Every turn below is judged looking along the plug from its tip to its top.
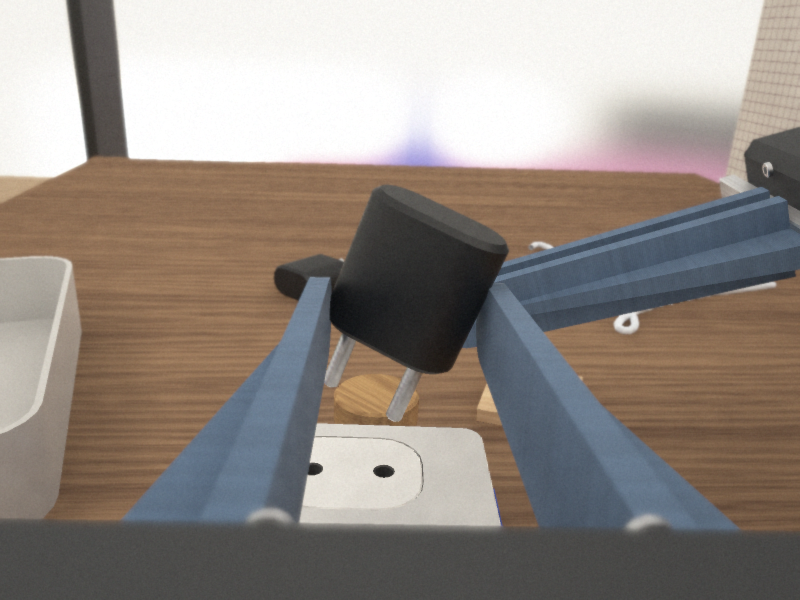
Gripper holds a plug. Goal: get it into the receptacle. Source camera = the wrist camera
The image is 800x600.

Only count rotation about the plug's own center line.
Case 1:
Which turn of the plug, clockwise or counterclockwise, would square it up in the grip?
clockwise
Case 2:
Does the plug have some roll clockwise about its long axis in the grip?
no
